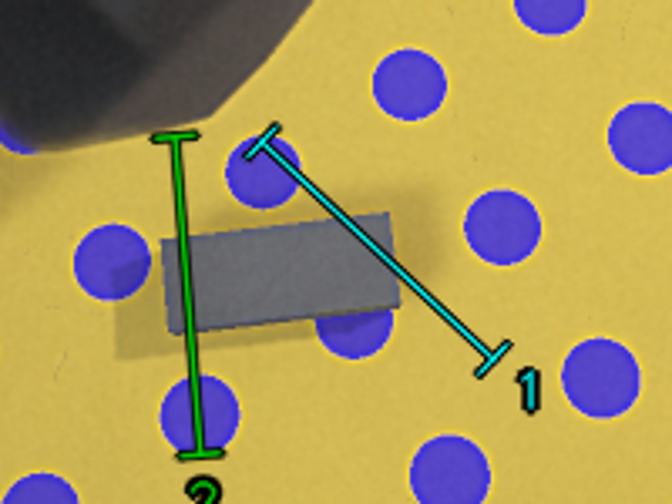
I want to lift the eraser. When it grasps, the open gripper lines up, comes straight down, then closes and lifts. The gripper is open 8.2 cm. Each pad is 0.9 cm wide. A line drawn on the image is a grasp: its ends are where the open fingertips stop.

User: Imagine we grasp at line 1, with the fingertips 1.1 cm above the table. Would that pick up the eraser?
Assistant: No
